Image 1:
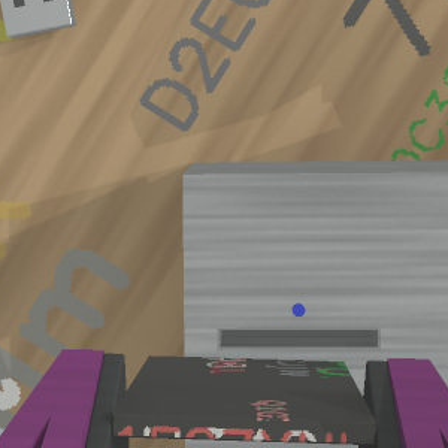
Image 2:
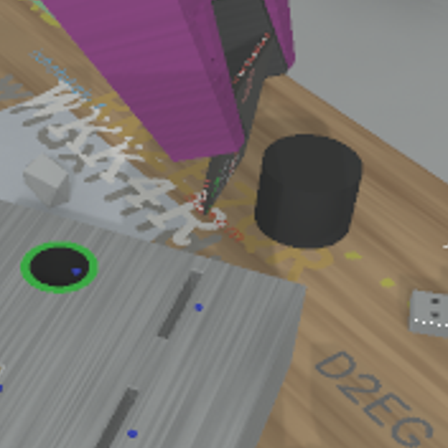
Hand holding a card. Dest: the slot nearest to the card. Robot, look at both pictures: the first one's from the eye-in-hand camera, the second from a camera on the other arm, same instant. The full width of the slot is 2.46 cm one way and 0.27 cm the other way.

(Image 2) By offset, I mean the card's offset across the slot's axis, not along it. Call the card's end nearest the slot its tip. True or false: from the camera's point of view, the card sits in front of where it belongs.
False
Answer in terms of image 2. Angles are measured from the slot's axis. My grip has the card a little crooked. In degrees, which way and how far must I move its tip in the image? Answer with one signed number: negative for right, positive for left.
-6°
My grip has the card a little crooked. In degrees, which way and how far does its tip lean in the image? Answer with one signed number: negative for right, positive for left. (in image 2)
6°
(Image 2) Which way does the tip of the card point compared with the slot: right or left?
Left
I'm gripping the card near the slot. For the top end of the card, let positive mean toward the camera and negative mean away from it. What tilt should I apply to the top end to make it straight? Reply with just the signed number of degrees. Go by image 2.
-2
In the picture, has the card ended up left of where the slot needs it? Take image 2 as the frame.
No
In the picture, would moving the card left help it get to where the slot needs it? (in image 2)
Yes
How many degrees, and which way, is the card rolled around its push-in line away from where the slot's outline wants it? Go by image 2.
2° clockwise.
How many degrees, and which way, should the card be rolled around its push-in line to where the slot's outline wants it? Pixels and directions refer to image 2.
2° counterclockwise.
